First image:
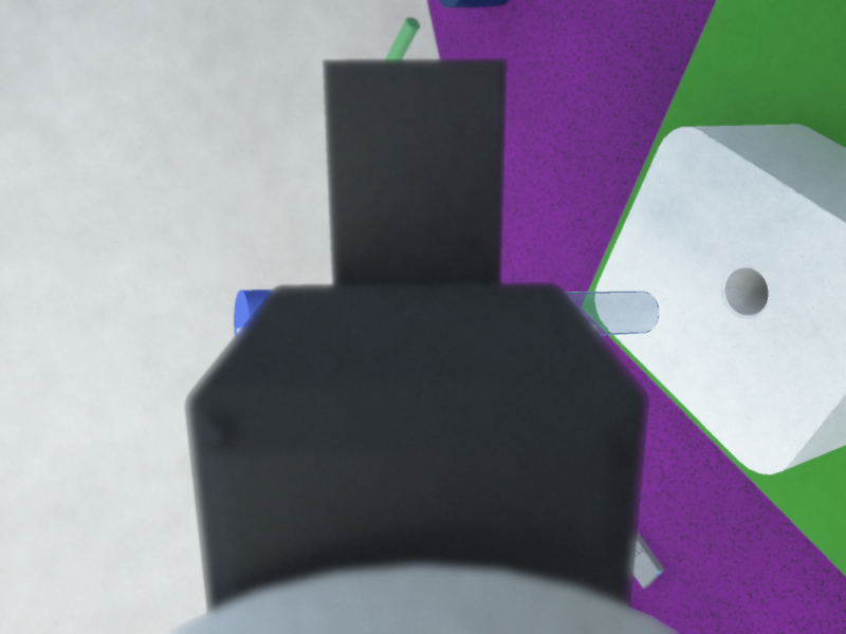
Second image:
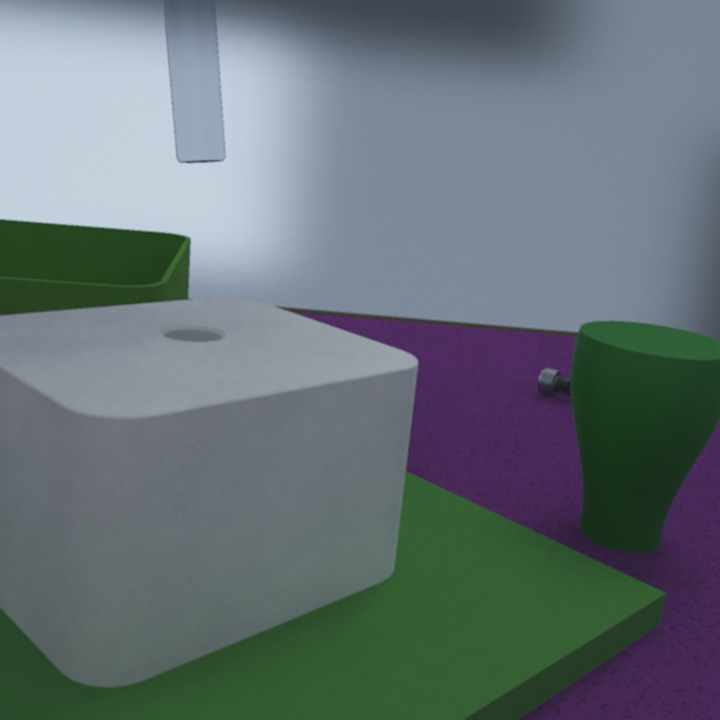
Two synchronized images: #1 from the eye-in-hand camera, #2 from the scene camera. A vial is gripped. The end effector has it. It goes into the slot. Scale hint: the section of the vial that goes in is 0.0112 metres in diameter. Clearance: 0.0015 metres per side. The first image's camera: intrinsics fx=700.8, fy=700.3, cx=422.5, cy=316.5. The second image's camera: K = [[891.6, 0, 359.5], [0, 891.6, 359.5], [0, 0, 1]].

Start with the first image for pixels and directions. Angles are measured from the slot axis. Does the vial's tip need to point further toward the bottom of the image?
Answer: No

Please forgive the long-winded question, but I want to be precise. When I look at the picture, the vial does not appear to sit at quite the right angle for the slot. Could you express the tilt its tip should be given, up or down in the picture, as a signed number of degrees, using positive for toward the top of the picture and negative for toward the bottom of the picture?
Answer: +7°

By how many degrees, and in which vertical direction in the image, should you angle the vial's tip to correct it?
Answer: 7° up
